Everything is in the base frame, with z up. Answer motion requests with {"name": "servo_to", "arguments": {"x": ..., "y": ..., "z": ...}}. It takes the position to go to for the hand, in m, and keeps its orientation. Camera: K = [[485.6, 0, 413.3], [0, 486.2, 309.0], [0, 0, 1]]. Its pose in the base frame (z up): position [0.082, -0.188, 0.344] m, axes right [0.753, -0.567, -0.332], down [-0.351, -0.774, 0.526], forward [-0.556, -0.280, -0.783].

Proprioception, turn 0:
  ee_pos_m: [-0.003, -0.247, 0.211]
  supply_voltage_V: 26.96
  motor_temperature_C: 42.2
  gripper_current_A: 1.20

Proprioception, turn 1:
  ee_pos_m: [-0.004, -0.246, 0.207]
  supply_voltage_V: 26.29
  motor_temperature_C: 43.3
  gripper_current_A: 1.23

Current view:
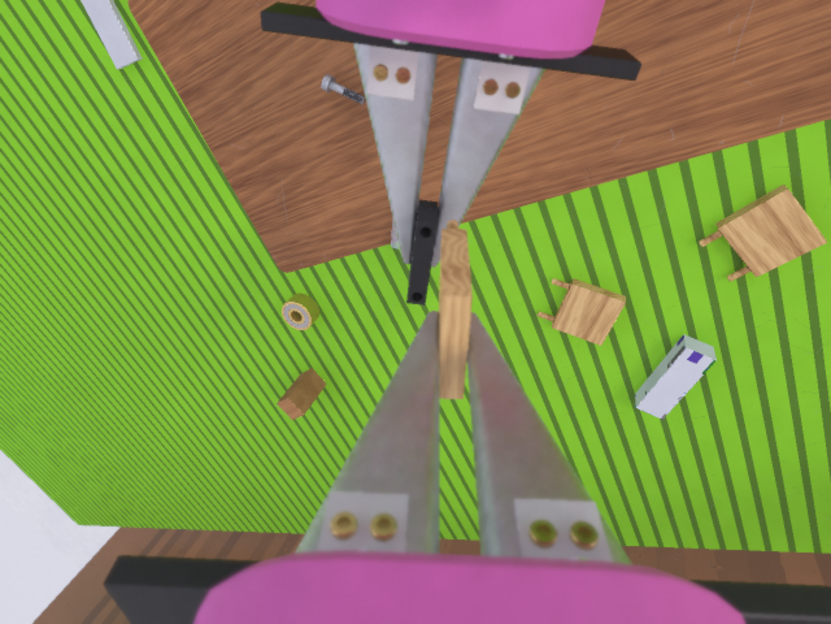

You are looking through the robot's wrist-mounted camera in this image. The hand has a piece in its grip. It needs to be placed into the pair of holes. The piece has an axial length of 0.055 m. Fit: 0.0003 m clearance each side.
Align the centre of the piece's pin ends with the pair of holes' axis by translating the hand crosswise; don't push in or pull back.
{"name": "servo_to", "arguments": {"x": -0.019, "y": -0.247, "z": 0.210}}
